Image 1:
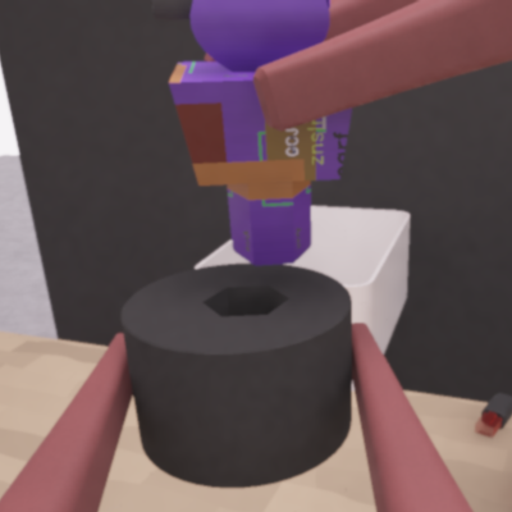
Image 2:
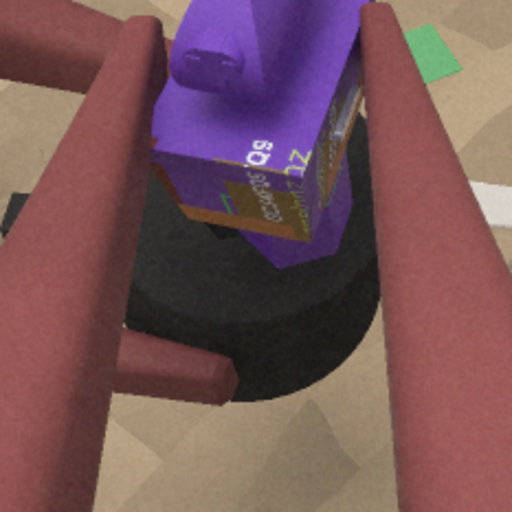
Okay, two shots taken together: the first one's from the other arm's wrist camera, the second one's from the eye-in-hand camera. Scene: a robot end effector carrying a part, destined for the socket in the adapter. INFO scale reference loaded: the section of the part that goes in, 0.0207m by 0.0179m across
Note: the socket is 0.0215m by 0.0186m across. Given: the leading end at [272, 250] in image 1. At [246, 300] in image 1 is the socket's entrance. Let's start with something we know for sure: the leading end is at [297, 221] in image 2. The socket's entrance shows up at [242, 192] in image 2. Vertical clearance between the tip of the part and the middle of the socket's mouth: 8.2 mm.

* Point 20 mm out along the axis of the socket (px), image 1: [240, 221]
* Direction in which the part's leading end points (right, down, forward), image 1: [0.01, 0.86, 0.51]
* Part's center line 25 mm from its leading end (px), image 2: [280, 136]

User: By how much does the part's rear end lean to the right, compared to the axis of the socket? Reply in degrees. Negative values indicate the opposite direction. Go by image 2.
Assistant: -6

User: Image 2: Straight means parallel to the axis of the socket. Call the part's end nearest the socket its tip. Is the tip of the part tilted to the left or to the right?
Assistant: The tip is tilted to the right.

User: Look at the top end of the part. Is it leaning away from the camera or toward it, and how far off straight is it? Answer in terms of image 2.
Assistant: Away from the camera, 3 degrees

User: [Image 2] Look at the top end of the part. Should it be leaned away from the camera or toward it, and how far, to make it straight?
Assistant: Toward the camera, 3 degrees
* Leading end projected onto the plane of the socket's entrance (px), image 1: [274, 279]
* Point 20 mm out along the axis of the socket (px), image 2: [238, 131]

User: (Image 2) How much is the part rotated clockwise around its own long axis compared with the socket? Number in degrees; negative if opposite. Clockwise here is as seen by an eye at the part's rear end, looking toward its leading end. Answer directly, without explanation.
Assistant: -3

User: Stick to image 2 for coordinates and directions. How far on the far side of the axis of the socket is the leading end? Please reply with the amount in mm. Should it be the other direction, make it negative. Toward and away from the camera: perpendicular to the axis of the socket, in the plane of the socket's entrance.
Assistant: -11.8

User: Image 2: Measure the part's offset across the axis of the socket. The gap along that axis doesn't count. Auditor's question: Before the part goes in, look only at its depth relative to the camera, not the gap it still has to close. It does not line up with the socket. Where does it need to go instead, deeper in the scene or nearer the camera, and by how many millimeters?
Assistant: Deeper in the scene, 11.8 mm
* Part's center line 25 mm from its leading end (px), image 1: [267, 156]
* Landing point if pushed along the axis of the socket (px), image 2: [297, 244]
